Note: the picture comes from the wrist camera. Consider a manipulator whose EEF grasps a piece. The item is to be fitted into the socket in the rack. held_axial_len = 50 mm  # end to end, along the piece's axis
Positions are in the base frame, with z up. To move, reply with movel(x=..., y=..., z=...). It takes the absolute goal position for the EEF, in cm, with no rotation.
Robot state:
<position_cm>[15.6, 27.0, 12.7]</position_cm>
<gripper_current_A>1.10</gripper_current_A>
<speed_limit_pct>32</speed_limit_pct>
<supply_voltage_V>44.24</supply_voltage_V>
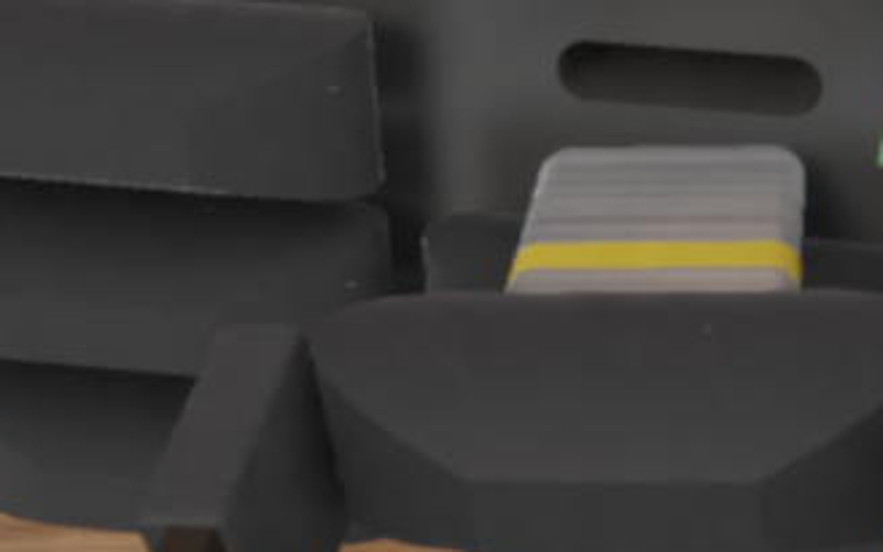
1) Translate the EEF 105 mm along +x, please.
movel(x=26.1, y=27.0, z=12.7)
